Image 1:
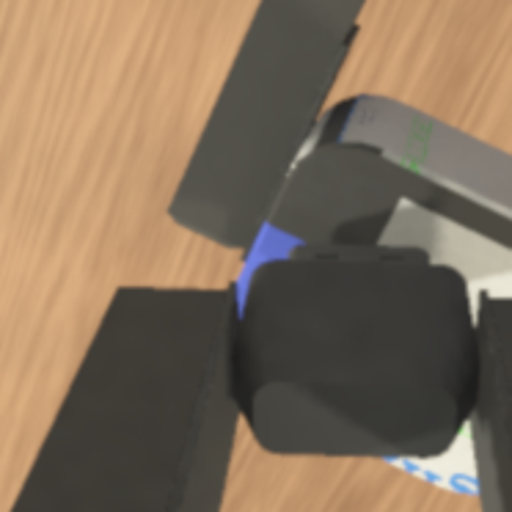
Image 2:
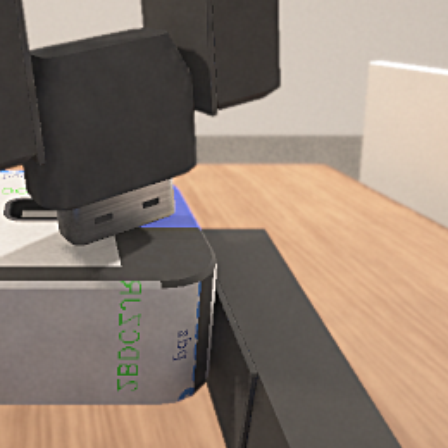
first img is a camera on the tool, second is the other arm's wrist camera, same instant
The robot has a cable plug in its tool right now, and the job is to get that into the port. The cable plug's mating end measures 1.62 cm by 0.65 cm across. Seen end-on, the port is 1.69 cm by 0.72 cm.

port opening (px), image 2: (65, 209)
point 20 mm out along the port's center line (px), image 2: (66, 77)
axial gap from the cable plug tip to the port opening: 1 mm
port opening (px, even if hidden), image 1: (390, 335)
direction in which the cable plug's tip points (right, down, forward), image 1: [0.01, -0.35, 0.94]
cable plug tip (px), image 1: (358, 268)
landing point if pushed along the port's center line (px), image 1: (360, 263)
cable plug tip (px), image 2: (117, 221)
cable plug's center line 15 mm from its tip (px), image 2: (106, 118)
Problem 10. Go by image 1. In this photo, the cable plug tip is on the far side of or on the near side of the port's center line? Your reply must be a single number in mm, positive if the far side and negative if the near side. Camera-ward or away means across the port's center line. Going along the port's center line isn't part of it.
-8
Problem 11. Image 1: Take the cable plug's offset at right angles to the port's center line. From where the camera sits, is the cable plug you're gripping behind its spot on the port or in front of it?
In front
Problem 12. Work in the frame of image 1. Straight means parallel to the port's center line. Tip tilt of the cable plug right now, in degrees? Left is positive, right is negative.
+8°
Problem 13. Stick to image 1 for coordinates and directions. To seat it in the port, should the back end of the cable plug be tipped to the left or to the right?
left
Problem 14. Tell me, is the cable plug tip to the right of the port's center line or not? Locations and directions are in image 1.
no
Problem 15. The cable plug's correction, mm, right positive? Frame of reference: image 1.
5 mm
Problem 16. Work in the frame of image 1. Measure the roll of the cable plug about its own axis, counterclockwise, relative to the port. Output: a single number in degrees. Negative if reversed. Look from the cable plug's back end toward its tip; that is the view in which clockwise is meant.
23
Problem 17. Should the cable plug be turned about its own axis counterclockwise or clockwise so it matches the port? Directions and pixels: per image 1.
clockwise
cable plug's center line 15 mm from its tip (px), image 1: (356, 350)
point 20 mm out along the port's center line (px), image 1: (366, 453)
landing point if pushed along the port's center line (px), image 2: (117, 229)
